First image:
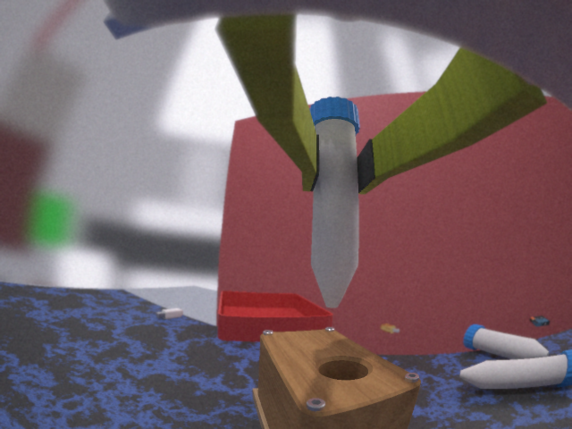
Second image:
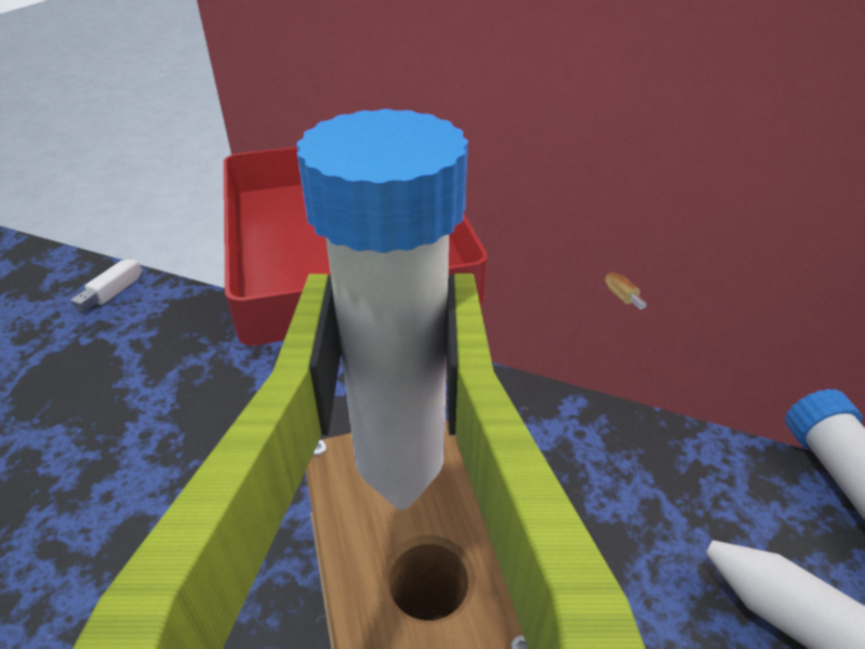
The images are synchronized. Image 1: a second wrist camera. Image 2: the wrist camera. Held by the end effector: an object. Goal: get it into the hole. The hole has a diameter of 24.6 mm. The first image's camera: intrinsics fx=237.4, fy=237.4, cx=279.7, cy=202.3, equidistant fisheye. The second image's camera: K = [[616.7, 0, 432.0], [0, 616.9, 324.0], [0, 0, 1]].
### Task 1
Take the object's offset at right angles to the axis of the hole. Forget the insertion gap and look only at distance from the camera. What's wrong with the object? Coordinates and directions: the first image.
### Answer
Too far from the camera.
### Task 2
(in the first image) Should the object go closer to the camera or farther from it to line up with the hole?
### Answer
Closer
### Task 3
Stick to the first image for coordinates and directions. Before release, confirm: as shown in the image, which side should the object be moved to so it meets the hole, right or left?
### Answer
Right
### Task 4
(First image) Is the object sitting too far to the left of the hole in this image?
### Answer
Yes
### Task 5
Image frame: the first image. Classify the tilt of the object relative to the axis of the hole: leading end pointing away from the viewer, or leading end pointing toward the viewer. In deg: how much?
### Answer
0 degrees
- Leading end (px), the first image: x=332, y=306
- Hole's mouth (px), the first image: x=344, y=366
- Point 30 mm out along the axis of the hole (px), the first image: x=350, y=310
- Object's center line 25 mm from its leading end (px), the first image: x=334, y=256
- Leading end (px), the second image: x=402, y=501
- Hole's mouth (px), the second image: x=428, y=577
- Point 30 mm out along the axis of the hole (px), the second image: x=428, y=523
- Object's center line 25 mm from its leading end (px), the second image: x=399, y=445
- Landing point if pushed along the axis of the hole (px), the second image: x=405, y=556
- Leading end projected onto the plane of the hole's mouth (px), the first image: x=326, y=361
